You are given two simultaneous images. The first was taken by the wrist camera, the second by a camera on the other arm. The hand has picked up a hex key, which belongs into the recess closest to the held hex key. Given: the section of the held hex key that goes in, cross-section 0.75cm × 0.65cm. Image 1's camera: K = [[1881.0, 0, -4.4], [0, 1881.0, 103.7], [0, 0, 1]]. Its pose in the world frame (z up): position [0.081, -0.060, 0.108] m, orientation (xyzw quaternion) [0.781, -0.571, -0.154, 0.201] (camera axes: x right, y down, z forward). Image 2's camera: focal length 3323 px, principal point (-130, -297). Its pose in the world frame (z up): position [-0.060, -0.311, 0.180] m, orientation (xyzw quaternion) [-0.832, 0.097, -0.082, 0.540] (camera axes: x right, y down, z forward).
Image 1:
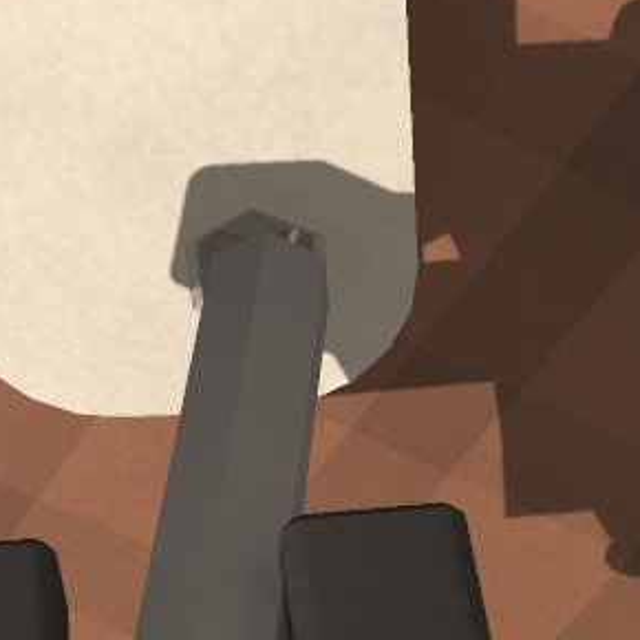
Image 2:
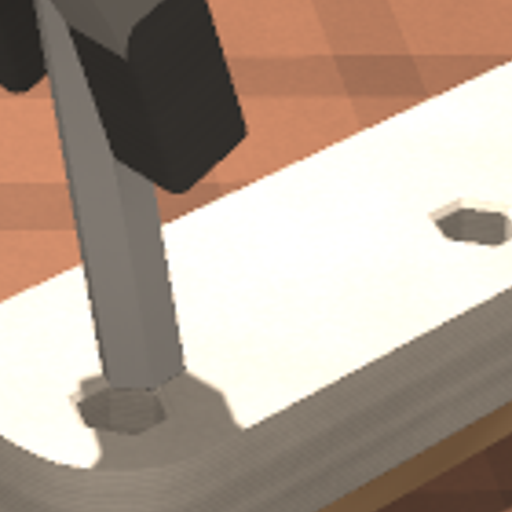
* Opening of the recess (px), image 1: (257, 273)
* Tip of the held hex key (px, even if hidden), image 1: (271, 276)
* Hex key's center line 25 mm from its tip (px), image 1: (216, 612)
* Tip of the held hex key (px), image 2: (144, 372)
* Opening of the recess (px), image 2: (121, 405)
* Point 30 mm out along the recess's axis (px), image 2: (122, 83)
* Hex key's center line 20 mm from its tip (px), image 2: (105, 157)
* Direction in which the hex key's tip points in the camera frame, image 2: [0.18, 0.94, 0.29]
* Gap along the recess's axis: 3 mm
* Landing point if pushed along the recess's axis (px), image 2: (143, 401)
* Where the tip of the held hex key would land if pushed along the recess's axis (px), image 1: (270, 248)
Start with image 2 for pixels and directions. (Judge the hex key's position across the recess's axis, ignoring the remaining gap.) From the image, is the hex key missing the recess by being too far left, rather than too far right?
No
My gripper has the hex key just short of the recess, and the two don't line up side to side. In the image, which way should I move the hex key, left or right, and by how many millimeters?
Left, 2 mm
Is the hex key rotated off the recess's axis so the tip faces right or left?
Right
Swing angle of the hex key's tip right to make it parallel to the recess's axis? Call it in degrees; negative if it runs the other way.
-9
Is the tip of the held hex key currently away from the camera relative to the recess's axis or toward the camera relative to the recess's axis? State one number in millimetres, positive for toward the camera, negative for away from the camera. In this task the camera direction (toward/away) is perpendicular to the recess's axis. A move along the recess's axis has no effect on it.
-1
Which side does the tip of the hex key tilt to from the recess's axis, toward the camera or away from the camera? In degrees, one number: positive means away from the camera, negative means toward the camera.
-2
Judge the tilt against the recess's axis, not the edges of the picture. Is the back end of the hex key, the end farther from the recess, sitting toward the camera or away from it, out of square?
Away from it
